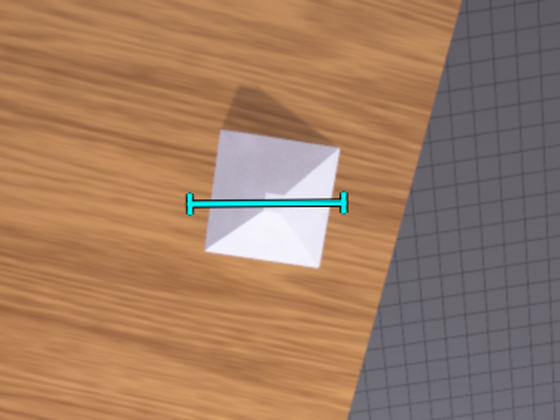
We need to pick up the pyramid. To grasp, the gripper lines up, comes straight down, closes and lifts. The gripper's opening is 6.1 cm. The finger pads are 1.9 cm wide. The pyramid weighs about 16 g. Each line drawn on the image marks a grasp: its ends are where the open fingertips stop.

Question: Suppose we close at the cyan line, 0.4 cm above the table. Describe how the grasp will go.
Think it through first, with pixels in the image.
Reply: Open fingertips: (189, 204) and (343, 202)
Way in: clear.
The fingers overlap it by 1.6 cm from their tips.
They meet a corner or a slope.
That's too steep for friction to hold.
Answer: It slips out of the fingers as they lift.
